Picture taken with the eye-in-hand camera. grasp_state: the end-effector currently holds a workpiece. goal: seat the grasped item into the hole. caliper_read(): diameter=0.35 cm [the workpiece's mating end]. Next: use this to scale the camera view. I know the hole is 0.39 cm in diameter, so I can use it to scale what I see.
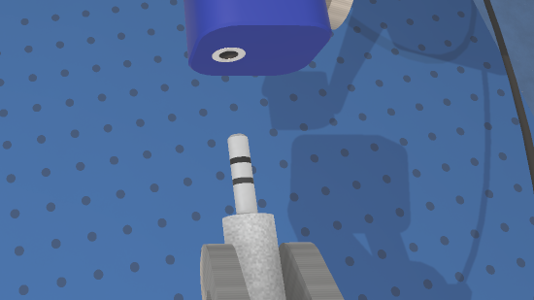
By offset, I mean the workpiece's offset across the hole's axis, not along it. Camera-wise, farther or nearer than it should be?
Nearer
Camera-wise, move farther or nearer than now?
Farther
